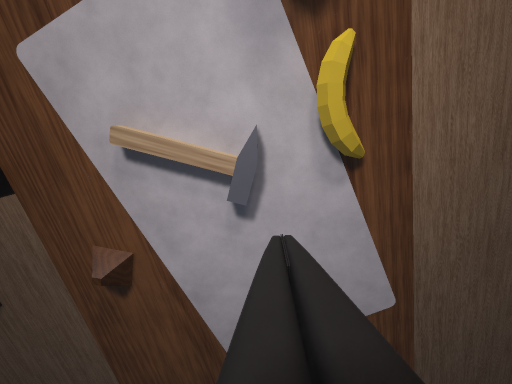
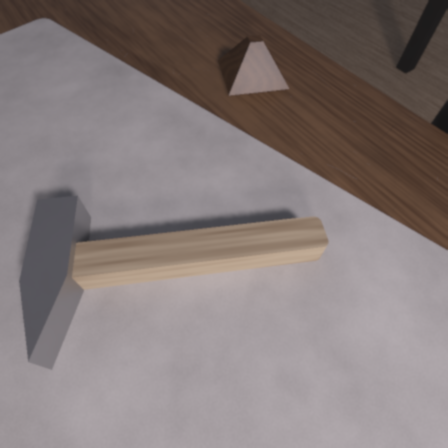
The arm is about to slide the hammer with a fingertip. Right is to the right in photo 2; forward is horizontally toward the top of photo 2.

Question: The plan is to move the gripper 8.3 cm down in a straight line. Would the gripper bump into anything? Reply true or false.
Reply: false
